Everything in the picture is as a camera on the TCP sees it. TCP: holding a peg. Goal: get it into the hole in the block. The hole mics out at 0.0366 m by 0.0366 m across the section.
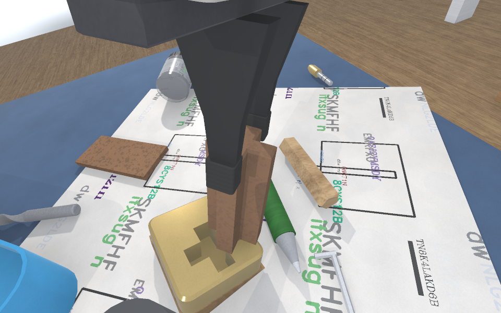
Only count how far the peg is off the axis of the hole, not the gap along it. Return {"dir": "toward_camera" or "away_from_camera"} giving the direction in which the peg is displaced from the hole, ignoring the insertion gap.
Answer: {"dir": "away_from_camera"}

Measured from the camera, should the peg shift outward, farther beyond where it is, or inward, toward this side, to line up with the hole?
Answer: Inward

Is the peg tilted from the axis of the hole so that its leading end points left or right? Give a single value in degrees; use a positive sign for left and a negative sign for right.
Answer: 0

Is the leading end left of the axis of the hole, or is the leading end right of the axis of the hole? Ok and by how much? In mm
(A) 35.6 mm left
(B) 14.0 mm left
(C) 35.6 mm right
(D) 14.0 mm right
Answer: D

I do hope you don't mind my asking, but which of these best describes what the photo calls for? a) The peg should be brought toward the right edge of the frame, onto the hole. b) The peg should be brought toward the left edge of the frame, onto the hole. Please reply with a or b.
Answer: b

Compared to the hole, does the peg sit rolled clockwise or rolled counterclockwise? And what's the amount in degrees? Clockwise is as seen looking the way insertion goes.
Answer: counterclockwise, 36°

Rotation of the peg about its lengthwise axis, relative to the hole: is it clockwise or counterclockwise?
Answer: counterclockwise

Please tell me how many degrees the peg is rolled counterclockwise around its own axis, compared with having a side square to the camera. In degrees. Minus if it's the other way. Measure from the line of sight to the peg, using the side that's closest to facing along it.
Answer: -19
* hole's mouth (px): [213, 244]
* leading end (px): [234, 230]
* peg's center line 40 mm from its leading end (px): [237, 191]
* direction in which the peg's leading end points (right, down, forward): [-0.09, 0.78, 0.62]
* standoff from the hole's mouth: 1.5 mm
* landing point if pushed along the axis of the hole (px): [234, 232]
